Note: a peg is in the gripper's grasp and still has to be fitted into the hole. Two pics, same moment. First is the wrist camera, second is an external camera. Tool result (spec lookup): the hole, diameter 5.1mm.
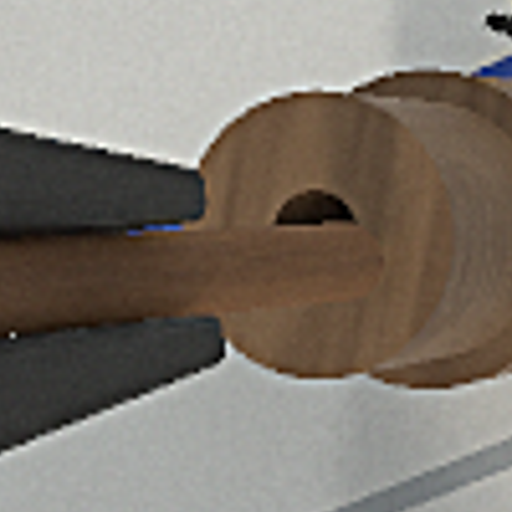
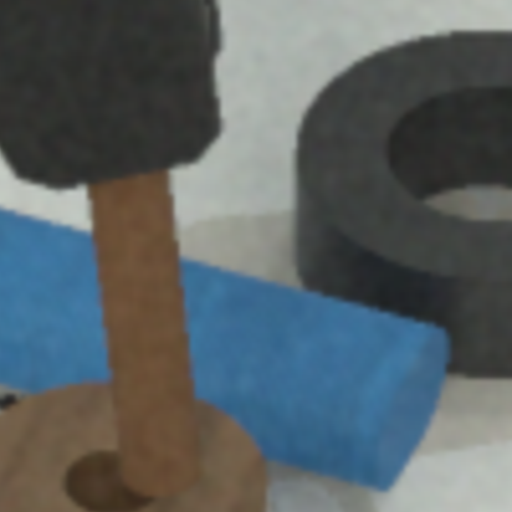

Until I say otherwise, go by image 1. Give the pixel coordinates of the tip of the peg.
[348, 261]
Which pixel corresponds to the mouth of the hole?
[315, 235]
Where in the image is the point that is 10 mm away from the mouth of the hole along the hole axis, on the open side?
[247, 239]
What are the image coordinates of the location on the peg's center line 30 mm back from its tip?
[56, 283]
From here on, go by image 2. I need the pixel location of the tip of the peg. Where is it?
[162, 469]
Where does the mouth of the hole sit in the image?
[112, 482]
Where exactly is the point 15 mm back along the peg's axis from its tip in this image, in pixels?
[136, 245]
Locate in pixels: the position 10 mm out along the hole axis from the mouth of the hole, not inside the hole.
[112, 335]
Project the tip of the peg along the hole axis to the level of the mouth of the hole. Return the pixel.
[162, 504]
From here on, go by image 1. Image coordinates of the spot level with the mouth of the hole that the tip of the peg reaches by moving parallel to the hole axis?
[362, 260]
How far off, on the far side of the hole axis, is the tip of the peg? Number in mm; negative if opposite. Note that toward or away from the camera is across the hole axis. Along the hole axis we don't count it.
-2.7
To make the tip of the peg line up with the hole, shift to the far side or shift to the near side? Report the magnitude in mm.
far side, 2.7 mm
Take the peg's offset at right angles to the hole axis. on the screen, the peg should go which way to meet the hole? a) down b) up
b
